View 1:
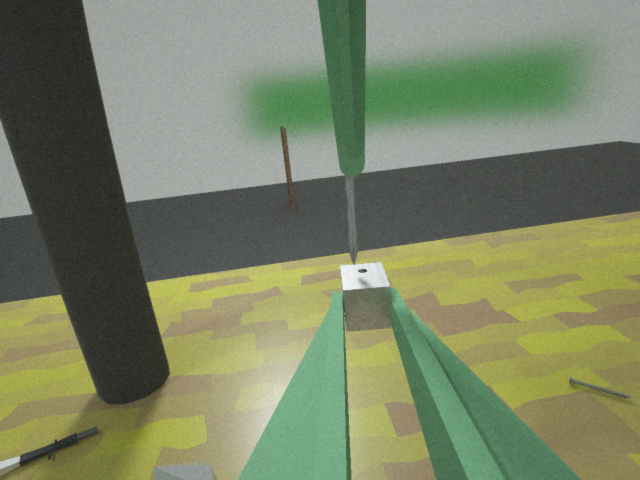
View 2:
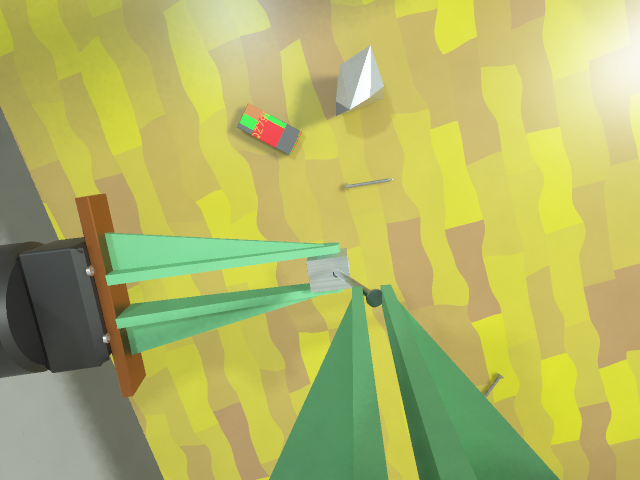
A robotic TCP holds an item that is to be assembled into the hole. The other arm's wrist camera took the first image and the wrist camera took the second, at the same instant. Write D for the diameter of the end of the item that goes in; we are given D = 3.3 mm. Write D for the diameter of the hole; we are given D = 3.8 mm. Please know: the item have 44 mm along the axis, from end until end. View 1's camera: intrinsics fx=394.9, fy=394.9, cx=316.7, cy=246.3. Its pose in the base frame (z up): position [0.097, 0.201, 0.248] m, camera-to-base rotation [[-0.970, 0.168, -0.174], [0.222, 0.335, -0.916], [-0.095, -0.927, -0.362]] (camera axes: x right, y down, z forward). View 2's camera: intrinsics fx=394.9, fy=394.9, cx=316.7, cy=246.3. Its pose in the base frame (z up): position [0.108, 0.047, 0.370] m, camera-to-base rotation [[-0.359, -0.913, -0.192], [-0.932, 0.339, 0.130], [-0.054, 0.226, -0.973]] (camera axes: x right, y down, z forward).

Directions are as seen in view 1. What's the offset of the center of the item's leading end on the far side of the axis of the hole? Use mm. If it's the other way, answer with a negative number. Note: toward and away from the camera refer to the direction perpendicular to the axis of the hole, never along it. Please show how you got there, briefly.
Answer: View 1: tip at (354, 265), hole at (362, 270)
View 2: tip at (333, 269), hole at (336, 273)
Let g be the gap along the axis, d the offset away from view 1's camera, and s the offset to the right in view 1
s ≈ -3.1 mm
In view 1 it looks 2.2 mm out along the axis: 0.9 g + 0.44 d = 2.2
In view 2 it looks -1.6 mm across the axis (right is positive): 0.99 d + 0.13 s = -1.6
Solving: g = 3.0 mm, d = -1.2 mm
=> -1.2
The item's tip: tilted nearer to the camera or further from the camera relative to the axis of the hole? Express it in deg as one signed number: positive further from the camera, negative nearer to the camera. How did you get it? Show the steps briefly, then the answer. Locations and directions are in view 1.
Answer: If it were straight, the item would be seen about 65° from end-on
It's seen about 88° from end-on
Its tail end leans 88 - 65 = 23° further from the camera, so its tip points nearer to the camera
=> -23
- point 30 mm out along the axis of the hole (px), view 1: (358, 195)
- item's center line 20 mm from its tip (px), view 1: (351, 213)
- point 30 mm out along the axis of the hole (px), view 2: (334, 294)
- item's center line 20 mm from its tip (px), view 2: (350, 281)
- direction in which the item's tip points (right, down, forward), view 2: [-0.33, -0.19, 0.92]
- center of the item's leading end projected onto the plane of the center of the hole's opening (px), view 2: (333, 268)
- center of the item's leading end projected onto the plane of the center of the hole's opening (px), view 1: (354, 272)
